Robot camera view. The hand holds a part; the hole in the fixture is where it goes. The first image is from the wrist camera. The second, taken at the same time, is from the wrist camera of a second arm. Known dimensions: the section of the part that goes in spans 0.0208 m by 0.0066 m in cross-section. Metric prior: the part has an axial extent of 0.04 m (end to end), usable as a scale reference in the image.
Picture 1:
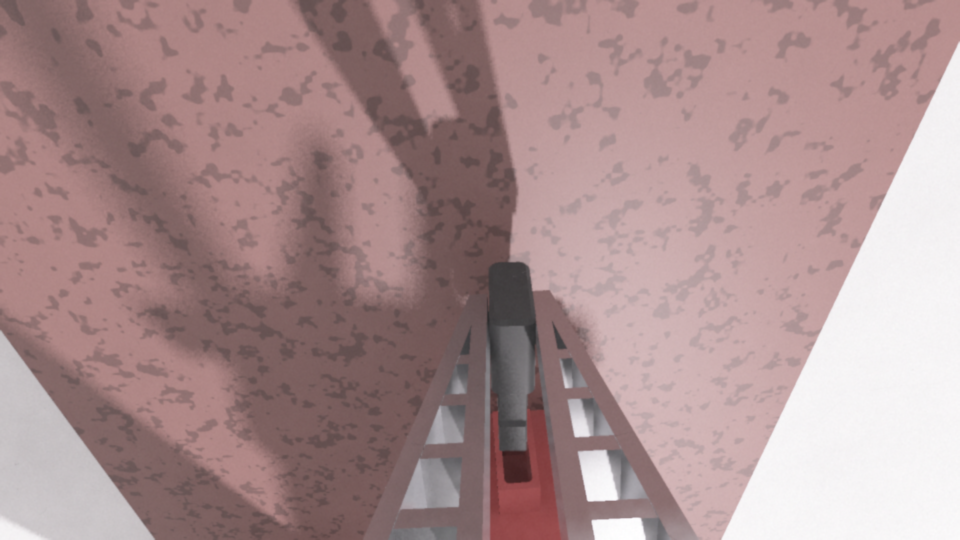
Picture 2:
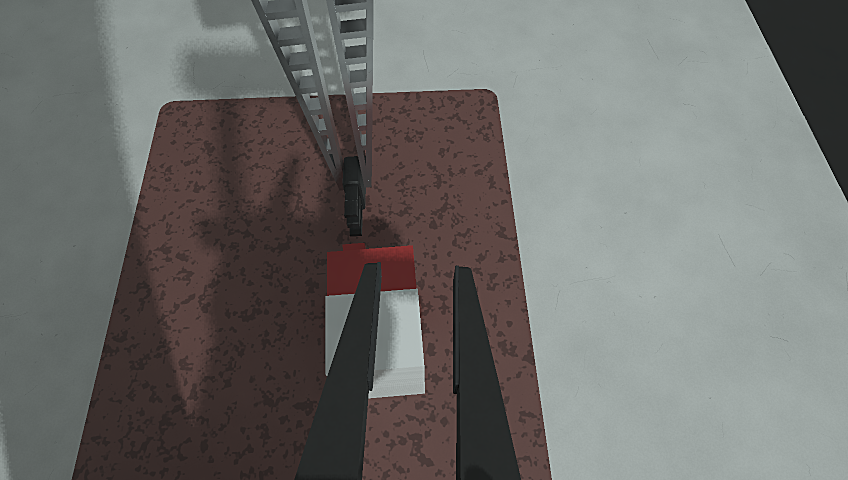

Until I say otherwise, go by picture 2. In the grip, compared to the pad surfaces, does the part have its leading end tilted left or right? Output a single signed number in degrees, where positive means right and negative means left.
-3
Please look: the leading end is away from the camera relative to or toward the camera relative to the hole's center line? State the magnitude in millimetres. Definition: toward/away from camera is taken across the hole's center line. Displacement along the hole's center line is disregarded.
3.1 mm toward
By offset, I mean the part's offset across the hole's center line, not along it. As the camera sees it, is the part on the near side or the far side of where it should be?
the near side
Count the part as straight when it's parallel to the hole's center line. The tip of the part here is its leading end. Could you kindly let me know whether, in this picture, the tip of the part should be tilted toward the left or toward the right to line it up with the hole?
The tip should be tilted toward the right.
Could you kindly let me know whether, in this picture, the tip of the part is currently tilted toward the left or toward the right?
The tip is tilted toward the left.
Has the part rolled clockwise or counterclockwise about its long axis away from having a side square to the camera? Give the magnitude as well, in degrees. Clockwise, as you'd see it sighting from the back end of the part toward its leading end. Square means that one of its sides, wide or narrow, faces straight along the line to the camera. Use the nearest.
10° clockwise
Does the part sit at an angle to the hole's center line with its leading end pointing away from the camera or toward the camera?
Toward
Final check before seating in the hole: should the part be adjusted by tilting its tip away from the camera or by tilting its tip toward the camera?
It should be adjusted by tilting its tip 7° away from the camera.
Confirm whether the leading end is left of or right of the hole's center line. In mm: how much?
1.2 mm left
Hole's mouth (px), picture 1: (515, 447)
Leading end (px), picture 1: (511, 421)
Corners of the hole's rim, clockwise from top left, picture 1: (498, 416), (524, 414), (532, 481), (504, 483)
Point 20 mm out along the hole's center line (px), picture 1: (513, 400)
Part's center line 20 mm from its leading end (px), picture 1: (510, 360)
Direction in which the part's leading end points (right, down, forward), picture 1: [0.03, 0.86, 0.52]
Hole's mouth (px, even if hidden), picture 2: (356, 254)
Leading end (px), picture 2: (353, 225)
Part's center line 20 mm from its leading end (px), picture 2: (354, 197)
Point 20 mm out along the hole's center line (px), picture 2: (355, 222)
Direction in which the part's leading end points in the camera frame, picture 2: [0.05, 0.81, -0.59]
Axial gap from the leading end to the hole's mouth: 15.8 mm
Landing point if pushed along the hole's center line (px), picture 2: (353, 252)
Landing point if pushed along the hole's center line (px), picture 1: (512, 457)
